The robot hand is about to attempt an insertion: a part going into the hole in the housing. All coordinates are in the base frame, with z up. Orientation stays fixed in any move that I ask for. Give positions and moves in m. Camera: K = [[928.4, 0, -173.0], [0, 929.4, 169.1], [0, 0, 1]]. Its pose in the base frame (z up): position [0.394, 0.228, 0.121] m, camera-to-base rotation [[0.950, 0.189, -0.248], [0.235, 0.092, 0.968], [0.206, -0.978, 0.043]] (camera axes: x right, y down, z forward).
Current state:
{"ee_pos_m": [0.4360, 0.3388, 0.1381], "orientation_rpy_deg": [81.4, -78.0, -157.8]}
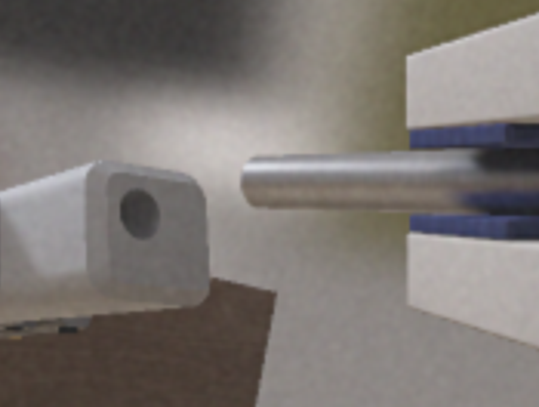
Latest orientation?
[81.4, -78.0, -157.8]

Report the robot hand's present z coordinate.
0.1381 m

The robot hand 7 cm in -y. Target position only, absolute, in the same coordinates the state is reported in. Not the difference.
[0.4360, 0.2688, 0.1381]

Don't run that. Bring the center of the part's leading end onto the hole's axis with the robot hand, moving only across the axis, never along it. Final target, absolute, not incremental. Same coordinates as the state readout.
[0.4393, 0.3413, 0.1387]
